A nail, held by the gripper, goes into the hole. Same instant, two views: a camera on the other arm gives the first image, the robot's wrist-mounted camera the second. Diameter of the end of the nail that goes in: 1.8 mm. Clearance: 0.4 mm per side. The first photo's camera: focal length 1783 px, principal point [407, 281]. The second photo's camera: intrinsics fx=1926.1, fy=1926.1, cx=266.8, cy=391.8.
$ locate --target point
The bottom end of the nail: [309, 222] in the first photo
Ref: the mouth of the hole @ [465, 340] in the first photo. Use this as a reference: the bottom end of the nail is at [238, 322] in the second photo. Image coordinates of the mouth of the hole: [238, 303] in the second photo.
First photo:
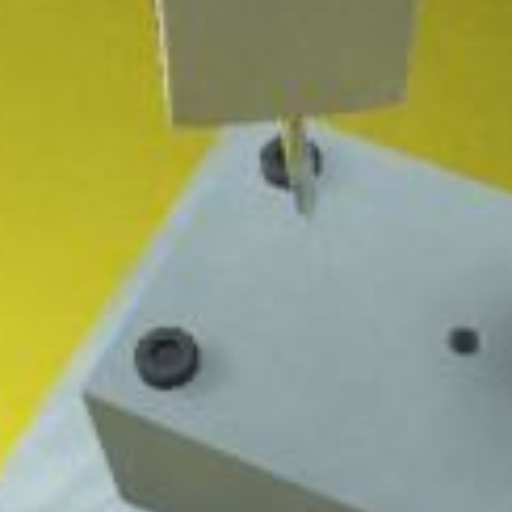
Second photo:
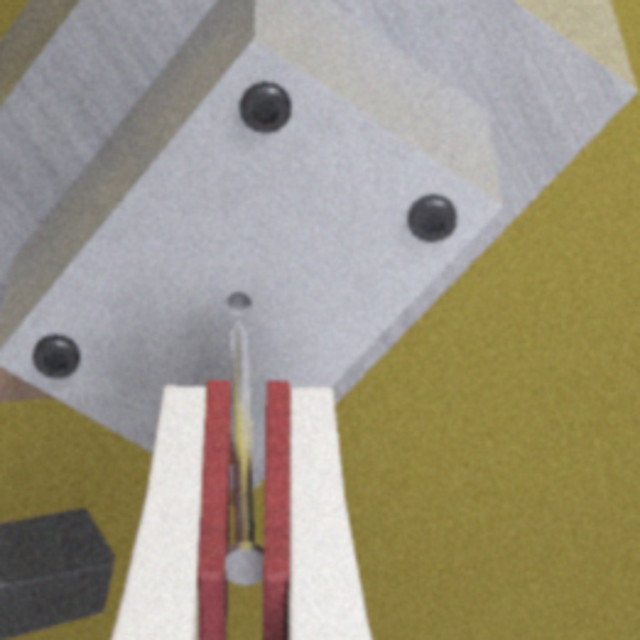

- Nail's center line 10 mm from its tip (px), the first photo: [295, 138]
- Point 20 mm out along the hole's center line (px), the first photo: [466, 207]
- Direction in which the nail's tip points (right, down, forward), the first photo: [0.05, 0.56, 0.83]
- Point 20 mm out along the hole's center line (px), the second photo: [234, 411]
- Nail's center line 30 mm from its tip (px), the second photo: [243, 510]
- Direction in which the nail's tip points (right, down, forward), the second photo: [-0.03, -0.58, 0.81]
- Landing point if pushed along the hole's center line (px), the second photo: [242, 212]
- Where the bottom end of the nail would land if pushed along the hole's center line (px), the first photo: [326, 359]
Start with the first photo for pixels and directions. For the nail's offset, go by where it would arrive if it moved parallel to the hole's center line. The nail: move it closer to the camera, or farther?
Farther
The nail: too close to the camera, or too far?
Too close
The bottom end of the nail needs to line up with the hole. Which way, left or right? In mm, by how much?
Right, 11.9 mm
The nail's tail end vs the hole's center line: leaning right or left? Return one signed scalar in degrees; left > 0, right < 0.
2
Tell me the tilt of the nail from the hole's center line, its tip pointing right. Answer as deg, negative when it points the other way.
2
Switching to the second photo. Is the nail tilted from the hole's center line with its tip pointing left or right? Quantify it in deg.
Left, 2°
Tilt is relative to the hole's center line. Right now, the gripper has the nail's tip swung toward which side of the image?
Left
